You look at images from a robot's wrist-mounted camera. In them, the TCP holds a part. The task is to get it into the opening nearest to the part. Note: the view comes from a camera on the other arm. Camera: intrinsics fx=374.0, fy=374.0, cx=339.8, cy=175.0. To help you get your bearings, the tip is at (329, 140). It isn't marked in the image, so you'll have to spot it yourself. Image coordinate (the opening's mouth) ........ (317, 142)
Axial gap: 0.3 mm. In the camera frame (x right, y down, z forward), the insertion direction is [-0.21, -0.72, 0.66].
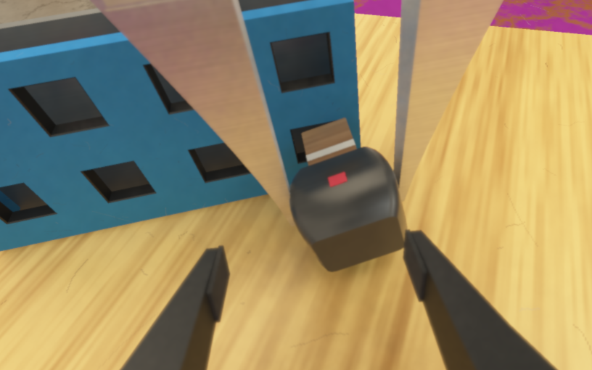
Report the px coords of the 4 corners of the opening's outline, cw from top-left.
(291, 130), (337, 120), (341, 154), (298, 163)
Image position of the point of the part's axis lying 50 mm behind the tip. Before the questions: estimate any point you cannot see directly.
(357, 236)
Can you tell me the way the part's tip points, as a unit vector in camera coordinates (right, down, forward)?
[-0.21, -0.73, 0.65]
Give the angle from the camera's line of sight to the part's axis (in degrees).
44°
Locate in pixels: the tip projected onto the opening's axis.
(317, 143)
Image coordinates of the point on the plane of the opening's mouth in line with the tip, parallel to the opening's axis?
(329, 139)
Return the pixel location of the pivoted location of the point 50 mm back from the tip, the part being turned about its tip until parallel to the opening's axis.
(357, 235)
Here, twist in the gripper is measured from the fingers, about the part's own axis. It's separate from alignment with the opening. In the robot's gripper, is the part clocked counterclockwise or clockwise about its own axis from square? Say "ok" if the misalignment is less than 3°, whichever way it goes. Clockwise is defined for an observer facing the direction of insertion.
Counterclockwise
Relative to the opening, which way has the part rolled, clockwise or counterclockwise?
Counterclockwise
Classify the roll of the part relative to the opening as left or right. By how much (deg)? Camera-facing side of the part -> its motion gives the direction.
Left, 11°
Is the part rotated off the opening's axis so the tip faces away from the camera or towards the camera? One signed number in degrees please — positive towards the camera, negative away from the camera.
1
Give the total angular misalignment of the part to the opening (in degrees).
1°
